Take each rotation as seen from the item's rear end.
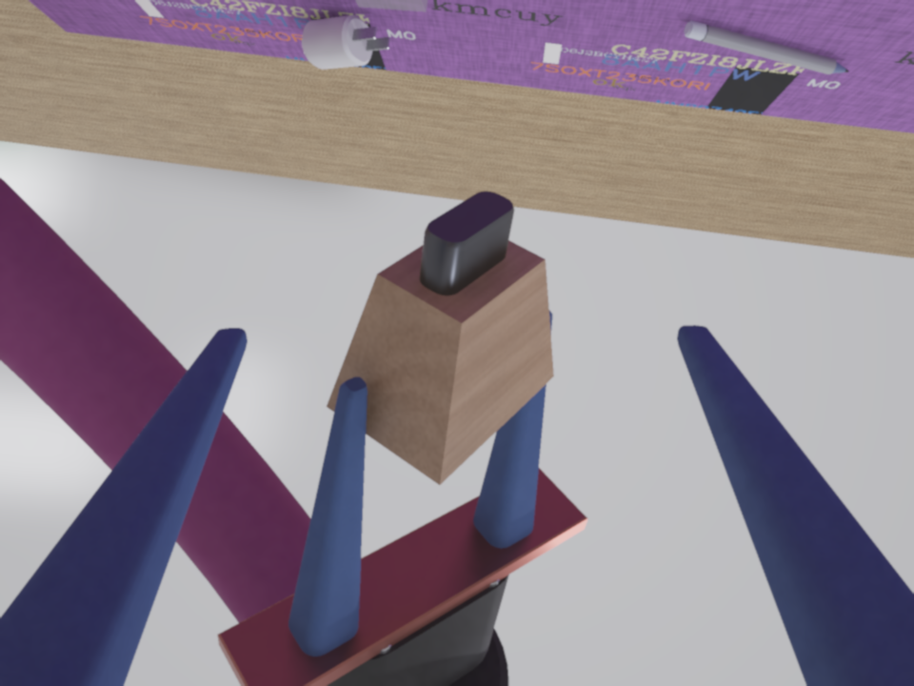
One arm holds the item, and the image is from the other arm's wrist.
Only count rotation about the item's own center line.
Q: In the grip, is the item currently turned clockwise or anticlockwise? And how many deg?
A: Clockwise, 16°

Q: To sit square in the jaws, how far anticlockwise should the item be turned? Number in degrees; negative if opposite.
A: 16

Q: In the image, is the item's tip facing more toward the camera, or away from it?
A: Toward
